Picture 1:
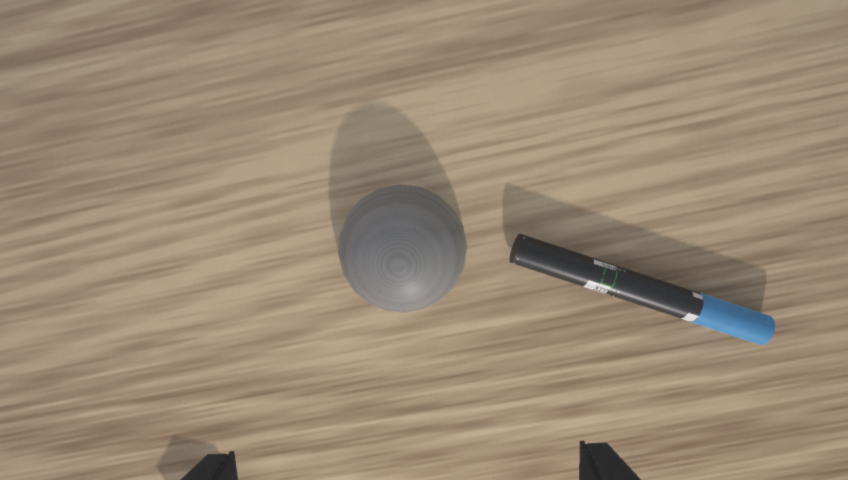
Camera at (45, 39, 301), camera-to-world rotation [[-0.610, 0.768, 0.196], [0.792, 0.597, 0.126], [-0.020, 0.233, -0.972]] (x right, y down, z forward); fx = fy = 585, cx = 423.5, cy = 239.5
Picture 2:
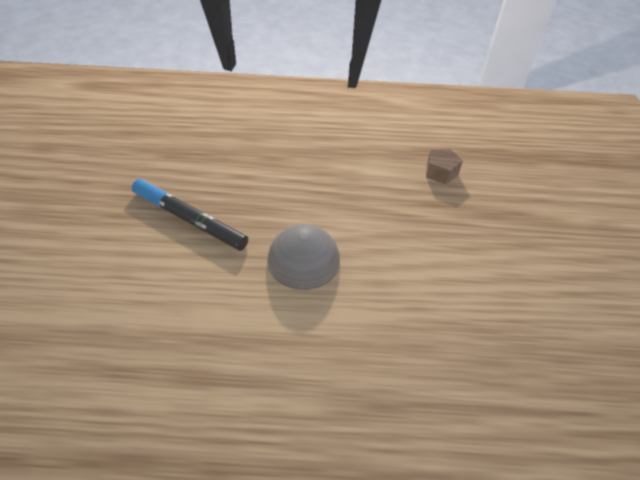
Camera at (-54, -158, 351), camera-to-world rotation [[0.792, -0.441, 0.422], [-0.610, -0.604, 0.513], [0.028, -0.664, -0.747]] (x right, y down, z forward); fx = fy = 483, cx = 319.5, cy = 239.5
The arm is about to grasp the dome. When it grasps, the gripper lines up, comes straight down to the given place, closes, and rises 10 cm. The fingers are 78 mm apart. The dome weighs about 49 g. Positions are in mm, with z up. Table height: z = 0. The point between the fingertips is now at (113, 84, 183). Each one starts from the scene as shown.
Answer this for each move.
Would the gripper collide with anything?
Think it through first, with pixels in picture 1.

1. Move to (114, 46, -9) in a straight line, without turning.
Path of the gripper's tip: (406, 466) to (368, 213)
Height above the table: 183 mm to -9 mm
After 166 mm, a finger hits the dome at (450, 238).
Answer: Yes.

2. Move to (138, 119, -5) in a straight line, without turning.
Path of the gripper's tip: (406, 466) to (445, 326)
Height above the table: 183 mm to -5 mm
After 189 mm, a finger hits the table at (517, 333).
Answer: Yes.
